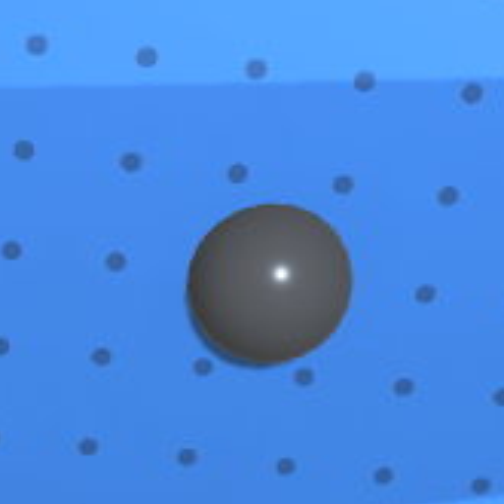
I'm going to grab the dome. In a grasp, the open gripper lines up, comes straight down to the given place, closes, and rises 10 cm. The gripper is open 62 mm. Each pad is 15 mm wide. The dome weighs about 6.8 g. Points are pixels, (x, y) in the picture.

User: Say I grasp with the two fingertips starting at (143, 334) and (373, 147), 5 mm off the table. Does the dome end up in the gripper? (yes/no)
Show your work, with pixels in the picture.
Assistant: Way in: clear.
The fingers overlap it by 13 mm from their tips.
Width at the pads: 32 mm
Once gripped, the pads press on it about 25° from head-on.
Weight: about 6.8 g
Center of mass: (273, 292), 10 mm horizontally from the middle of where it's gripped
The pads can hold that.
Answer: yes
